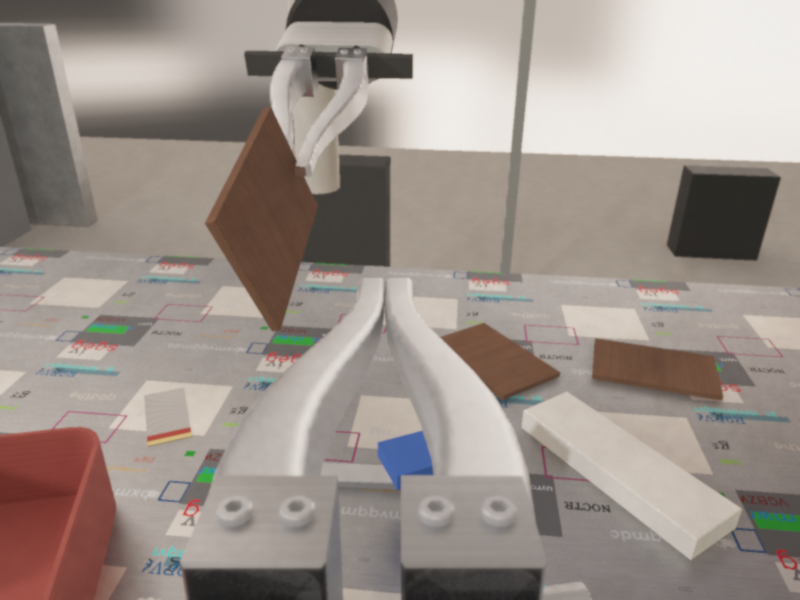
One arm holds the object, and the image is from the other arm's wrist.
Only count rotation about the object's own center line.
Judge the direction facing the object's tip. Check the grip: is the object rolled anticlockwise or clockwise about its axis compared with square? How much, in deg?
anticlockwise, 16.9°
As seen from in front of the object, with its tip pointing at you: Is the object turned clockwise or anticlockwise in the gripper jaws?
anticlockwise
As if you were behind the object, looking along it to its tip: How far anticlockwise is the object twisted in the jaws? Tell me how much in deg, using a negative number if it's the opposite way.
-16.9
